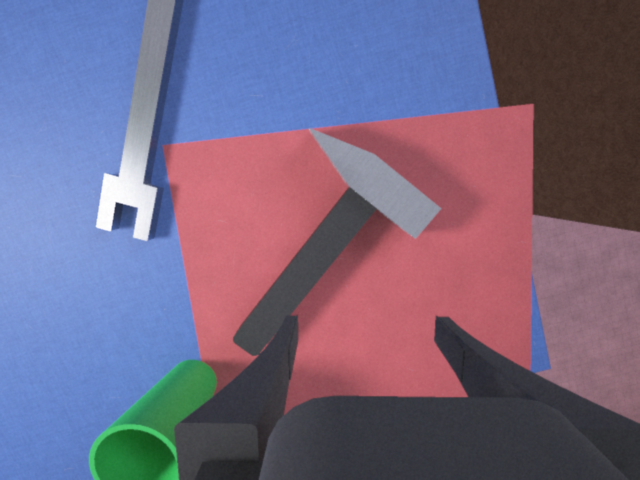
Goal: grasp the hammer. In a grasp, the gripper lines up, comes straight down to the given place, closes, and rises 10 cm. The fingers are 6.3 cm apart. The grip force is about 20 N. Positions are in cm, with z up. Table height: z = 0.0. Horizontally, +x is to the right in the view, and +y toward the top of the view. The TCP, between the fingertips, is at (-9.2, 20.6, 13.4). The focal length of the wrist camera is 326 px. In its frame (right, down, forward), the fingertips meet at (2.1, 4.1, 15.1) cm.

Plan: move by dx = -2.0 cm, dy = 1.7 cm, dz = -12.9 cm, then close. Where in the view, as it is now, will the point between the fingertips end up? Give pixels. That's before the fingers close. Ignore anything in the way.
(326, 241)

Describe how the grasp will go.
It swings in the fingers, since they grip too far from its center of mass.

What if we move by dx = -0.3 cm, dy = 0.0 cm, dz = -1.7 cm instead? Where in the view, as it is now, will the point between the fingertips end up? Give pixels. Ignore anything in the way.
(356, 313)

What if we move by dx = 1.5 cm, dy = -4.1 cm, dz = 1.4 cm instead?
(401, 428)

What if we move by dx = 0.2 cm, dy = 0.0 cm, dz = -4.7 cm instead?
(361, 293)

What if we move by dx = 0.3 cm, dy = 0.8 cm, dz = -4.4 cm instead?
(363, 282)

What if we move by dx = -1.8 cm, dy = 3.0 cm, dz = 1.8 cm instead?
(327, 276)

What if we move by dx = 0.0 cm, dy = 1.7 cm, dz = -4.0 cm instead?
(359, 269)

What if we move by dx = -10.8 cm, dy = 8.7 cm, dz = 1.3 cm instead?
(94, 129)

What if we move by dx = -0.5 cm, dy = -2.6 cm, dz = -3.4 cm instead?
(350, 343)
